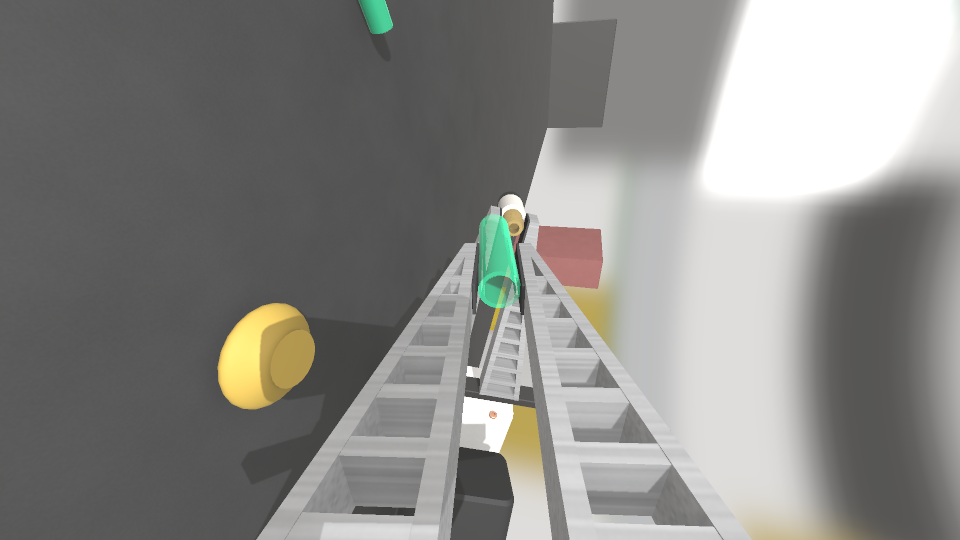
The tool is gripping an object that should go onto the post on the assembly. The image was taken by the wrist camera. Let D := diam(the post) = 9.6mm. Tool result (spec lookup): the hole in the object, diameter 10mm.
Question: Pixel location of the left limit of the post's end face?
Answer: (505, 229)
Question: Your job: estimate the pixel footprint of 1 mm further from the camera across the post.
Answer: 2.1
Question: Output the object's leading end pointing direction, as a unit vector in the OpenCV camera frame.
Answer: [0.00, -0.45, 0.89]
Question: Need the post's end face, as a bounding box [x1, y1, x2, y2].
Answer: [505, 220, 522, 236]
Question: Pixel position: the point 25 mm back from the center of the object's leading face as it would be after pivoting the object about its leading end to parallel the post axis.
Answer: (493, 250)
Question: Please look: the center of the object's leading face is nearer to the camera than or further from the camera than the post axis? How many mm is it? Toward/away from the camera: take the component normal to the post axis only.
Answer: 1.2 mm nearer
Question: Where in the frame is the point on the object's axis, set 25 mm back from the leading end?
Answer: (495, 250)
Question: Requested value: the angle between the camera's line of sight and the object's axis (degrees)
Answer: 20
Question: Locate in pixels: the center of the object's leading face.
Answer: (493, 228)
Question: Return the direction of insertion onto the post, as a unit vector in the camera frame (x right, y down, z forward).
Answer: [0.03, -0.45, 0.89]
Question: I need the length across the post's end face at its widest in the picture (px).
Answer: 17
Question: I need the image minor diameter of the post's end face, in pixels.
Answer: 16
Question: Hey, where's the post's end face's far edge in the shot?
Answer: (514, 236)
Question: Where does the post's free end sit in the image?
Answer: (513, 228)
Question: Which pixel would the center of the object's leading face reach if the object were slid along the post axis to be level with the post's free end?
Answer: (493, 227)
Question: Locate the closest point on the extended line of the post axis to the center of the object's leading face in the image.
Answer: (514, 228)
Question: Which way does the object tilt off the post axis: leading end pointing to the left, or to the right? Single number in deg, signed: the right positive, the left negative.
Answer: -2
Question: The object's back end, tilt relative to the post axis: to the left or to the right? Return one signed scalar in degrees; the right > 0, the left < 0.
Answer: +2
